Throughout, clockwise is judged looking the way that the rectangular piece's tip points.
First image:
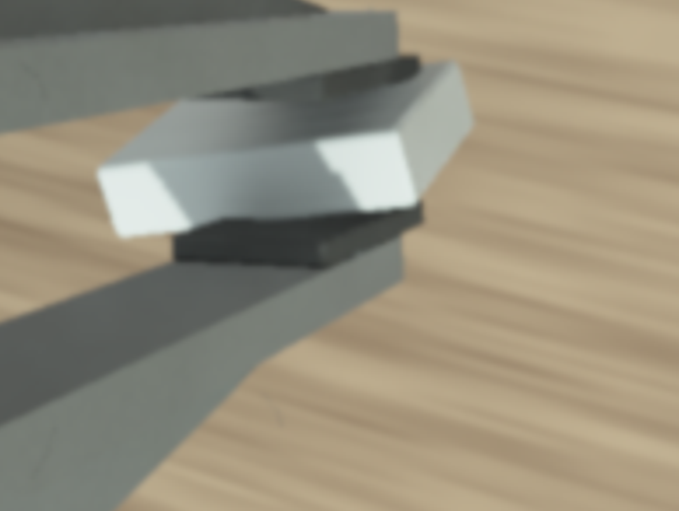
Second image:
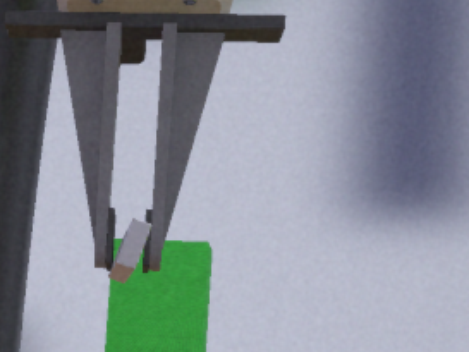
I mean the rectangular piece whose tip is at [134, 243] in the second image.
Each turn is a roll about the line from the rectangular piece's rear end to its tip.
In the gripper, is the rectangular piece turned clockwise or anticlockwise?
Anticlockwise
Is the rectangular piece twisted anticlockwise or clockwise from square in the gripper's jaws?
Anticlockwise
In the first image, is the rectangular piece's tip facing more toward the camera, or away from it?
Away
